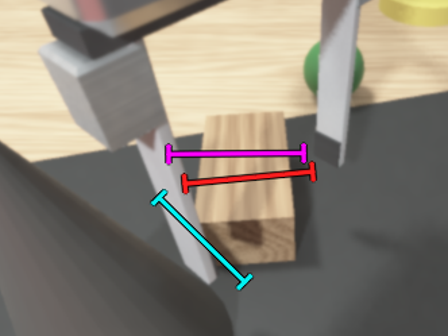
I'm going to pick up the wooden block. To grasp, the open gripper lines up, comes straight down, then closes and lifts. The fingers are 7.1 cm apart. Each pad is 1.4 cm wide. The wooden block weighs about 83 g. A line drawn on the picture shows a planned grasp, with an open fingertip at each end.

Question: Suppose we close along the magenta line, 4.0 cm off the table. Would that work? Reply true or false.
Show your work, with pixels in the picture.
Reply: Open fingertips: [168, 154] and [303, 153]
Way in: clear.
Between the pads: nothing. They close 0.3 cm short of it.
Answer: false
